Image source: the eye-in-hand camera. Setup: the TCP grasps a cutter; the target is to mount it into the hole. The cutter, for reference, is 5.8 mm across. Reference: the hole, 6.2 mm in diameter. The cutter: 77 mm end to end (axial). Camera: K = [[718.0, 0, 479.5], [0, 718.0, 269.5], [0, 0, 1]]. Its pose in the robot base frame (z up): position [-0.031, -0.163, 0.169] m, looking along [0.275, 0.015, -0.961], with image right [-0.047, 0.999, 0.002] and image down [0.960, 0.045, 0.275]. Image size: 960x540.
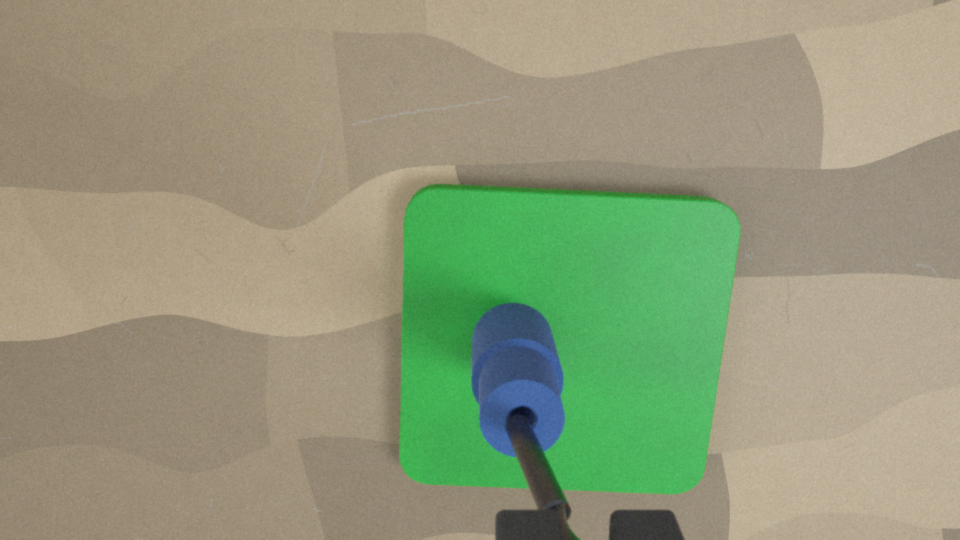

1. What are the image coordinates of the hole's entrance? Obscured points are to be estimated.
x=522, y=419
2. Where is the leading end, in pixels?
x=517, y=424
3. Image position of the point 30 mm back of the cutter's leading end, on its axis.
x=550, y=501
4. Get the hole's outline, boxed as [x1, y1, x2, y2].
[508, 407, 535, 431]
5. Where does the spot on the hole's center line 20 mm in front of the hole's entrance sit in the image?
x=527, y=466
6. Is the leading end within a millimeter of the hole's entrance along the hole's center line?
Yes
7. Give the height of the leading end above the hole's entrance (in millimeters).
1 mm
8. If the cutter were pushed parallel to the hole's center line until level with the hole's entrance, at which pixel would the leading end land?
x=517, y=423
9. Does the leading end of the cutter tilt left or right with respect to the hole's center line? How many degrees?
Left, 9 deg
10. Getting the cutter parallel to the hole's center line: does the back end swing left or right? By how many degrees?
Left, 9 deg
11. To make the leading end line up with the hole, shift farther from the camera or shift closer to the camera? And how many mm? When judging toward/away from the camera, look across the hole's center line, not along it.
Closer, 1 mm
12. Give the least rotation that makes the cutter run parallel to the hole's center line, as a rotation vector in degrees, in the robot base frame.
[9, 0, 0]
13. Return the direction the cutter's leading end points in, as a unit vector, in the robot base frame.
[0.01, -0.16, -0.99]
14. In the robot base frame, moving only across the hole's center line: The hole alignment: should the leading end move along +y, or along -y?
+y
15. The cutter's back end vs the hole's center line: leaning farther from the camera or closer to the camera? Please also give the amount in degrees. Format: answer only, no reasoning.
Farther, 1 deg
